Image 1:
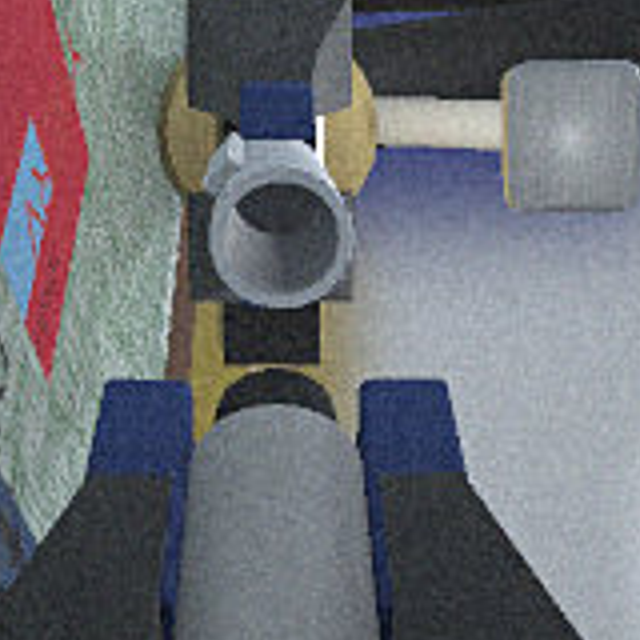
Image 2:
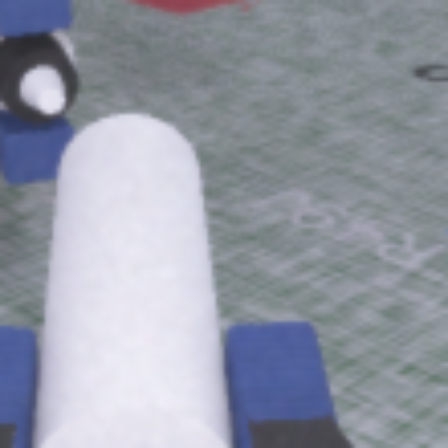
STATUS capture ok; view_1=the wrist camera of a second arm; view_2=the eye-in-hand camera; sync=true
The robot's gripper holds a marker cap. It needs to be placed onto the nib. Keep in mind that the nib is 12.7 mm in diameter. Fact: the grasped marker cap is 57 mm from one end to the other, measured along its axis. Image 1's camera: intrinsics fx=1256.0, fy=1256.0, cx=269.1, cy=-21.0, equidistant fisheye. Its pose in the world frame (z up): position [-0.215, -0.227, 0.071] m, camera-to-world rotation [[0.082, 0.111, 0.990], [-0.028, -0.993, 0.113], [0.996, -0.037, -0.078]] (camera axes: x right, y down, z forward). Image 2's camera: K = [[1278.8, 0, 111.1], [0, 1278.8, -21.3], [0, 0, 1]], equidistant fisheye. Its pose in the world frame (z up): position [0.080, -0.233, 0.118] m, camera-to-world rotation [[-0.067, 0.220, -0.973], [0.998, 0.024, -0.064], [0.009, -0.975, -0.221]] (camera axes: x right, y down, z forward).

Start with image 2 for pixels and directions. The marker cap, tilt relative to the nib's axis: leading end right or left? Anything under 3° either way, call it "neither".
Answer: Right
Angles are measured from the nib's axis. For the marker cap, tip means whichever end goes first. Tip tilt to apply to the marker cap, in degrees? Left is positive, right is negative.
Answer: +18°
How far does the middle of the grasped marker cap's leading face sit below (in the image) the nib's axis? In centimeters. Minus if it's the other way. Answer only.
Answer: -0.08
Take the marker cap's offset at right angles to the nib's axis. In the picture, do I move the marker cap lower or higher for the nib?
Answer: Move it lower in the picture.
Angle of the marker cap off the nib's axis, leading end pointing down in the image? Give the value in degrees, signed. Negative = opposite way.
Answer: -1
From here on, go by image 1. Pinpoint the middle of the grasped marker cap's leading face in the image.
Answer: [281, 238]
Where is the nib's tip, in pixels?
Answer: [275, 385]
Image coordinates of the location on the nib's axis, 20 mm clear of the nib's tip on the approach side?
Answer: [275, 288]
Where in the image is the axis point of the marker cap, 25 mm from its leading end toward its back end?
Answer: [277, 210]
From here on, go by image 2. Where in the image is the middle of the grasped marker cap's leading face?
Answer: [129, 177]
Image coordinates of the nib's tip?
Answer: [51, 101]
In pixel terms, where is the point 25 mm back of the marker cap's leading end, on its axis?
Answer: [130, 285]
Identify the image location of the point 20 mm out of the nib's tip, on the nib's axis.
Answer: [93, 157]
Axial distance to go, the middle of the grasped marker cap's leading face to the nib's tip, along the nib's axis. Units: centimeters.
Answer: 2.87 cm
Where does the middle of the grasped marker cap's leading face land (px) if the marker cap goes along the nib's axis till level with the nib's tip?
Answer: [64, 94]
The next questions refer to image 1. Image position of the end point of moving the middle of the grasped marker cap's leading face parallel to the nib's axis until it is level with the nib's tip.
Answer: [283, 369]
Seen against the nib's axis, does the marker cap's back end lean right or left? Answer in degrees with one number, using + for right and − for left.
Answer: -1
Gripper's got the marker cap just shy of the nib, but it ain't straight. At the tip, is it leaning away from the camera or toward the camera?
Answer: Toward
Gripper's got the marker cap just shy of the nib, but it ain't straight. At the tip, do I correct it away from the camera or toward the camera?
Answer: Away
